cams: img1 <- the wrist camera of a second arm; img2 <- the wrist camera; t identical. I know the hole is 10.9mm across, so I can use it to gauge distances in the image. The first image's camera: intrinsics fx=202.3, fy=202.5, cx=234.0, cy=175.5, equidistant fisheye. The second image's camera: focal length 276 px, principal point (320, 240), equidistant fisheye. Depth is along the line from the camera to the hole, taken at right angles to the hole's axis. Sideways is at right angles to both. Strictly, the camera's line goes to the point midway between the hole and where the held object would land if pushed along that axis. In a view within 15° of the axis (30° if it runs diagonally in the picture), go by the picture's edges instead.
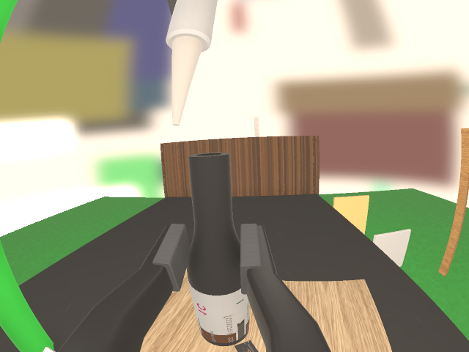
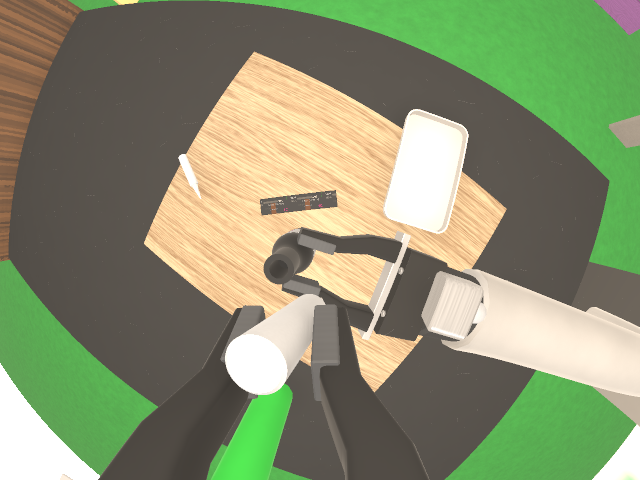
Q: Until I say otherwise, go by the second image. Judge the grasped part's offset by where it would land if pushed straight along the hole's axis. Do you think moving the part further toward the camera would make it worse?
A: No

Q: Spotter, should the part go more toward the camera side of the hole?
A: Yes

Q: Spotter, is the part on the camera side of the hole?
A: No

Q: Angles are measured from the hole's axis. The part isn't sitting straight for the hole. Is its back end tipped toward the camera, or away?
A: Toward

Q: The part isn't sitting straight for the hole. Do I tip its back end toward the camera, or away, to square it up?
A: Away

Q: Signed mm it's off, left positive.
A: -27.4 mm

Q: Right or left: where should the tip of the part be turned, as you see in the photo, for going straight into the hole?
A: left
